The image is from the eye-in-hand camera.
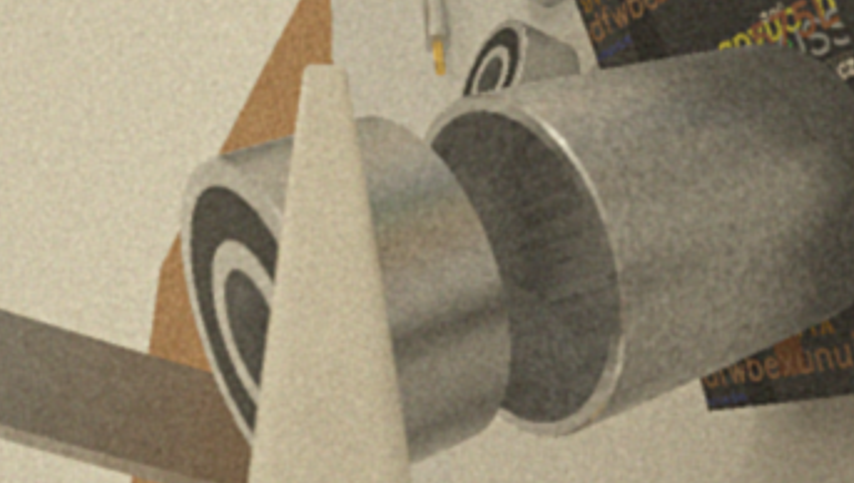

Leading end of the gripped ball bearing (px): (402, 282)
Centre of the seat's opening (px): (502, 270)
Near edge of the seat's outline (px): (600, 241)
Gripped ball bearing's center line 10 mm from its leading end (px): (326, 309)
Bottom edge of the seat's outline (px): (546, 423)
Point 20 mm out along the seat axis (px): (360, 313)
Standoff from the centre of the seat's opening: 14.9 mm
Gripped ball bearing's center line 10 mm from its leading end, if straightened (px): (324, 304)
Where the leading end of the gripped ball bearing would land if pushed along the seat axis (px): (508, 251)
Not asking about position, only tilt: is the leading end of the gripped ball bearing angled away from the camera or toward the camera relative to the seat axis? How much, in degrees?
0°
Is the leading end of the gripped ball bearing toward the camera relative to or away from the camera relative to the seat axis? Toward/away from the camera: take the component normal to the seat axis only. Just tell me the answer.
Toward
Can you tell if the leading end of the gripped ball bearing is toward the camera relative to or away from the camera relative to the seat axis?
Toward
